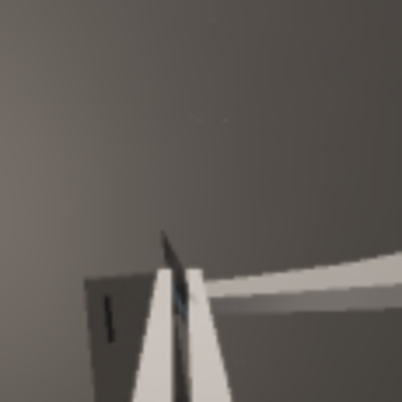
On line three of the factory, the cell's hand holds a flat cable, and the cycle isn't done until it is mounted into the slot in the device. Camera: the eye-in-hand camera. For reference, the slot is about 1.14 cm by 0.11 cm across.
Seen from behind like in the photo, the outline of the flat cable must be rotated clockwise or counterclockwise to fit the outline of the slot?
clockwise
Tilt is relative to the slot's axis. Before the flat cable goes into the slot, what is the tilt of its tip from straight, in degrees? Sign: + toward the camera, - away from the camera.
-3°
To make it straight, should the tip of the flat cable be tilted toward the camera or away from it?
The tip should be tilted 3° toward the camera.
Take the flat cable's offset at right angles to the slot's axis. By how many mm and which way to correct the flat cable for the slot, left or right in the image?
15.3 mm left
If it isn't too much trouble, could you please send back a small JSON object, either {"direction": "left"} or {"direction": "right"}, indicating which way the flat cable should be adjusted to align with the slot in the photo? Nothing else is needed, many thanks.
{"direction": "left"}
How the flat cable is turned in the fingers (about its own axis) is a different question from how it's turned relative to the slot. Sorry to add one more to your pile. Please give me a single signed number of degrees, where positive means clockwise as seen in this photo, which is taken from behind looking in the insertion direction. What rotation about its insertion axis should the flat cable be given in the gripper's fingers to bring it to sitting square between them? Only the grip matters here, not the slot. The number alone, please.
24
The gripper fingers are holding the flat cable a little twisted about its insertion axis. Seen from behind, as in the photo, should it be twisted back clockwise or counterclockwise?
Clockwise
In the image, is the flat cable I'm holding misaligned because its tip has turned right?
Yes
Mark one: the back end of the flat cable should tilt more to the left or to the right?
right
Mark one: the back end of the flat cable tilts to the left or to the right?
left
